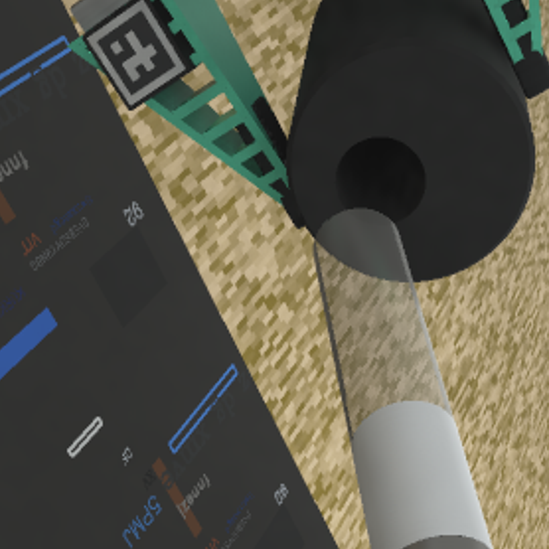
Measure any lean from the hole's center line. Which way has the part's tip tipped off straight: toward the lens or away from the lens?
Toward the lens, by 5°.
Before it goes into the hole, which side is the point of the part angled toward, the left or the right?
It's angled toward the left.
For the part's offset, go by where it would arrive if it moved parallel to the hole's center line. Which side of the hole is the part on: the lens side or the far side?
the far side
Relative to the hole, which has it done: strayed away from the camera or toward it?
away
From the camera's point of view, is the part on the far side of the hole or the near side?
The far side
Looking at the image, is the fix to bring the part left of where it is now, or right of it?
The fix is to bring it right.
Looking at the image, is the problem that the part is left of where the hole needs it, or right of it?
It's left of it.
